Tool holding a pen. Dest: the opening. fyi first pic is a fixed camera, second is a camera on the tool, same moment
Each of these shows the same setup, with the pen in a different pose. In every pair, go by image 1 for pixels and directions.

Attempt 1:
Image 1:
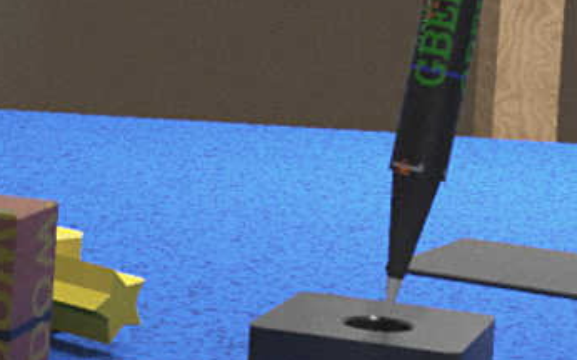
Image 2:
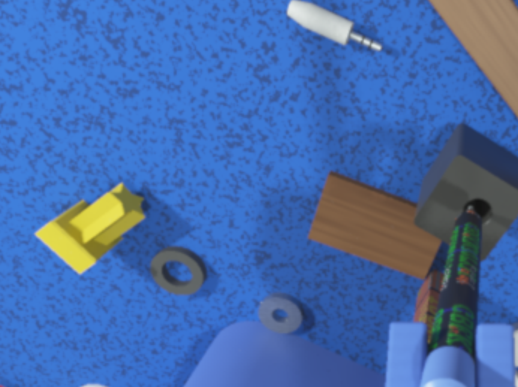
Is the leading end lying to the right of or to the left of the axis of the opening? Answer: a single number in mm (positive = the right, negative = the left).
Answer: 2
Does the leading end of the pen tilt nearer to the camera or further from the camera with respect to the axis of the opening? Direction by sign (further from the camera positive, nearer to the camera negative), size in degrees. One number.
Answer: -5
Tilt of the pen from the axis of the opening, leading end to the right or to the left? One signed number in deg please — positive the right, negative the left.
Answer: -8
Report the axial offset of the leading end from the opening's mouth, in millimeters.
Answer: 1 mm

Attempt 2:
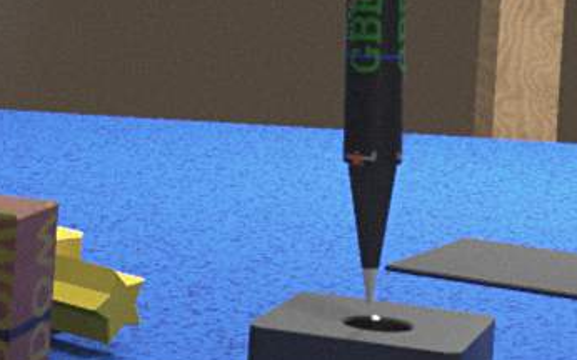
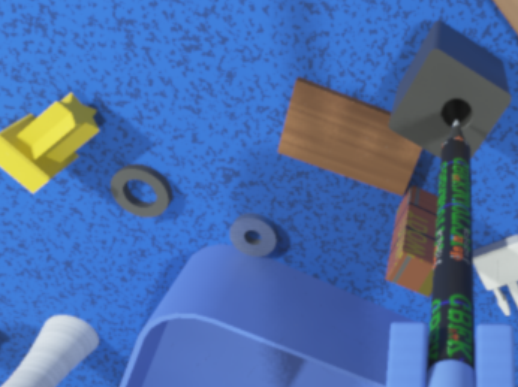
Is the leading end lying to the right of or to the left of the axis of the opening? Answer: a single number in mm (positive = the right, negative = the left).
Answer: -2
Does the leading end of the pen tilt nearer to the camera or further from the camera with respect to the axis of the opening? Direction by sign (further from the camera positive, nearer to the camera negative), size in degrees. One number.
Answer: 0
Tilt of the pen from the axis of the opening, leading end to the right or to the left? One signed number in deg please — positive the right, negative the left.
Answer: 2
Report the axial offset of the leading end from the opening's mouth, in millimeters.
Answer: 3 mm

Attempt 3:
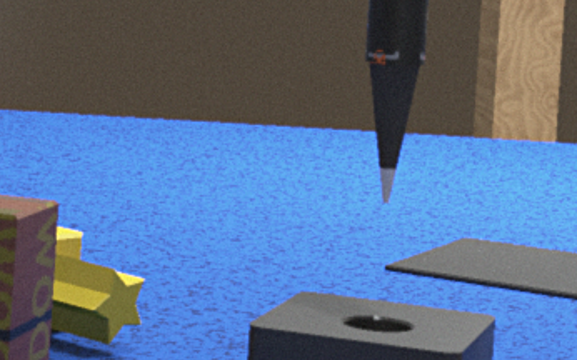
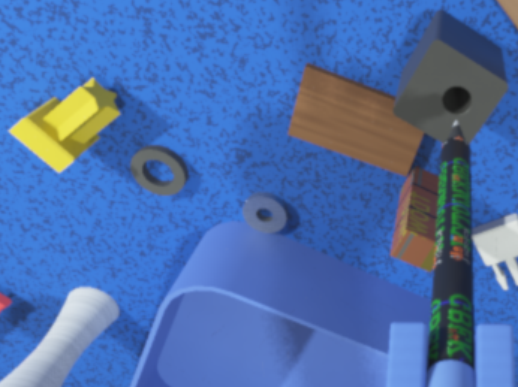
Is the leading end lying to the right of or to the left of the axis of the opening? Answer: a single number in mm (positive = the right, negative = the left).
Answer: 0
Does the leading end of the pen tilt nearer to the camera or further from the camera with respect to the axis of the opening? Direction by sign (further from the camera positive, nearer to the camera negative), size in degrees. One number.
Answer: 0
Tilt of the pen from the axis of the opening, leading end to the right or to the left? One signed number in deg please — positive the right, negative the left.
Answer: 0
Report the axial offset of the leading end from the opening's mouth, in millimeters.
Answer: 20 mm

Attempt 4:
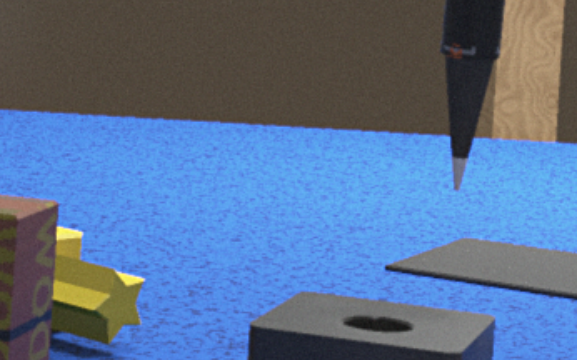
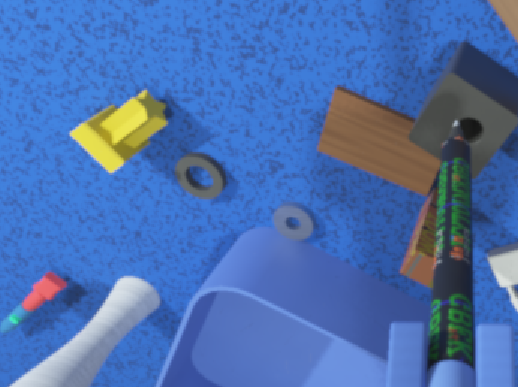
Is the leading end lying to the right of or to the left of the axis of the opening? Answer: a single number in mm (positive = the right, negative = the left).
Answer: 12
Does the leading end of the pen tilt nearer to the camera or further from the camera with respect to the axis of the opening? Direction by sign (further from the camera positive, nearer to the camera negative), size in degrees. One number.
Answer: 7
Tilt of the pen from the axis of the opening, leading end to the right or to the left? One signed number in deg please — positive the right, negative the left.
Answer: -2
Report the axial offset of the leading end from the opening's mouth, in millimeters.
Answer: 22 mm
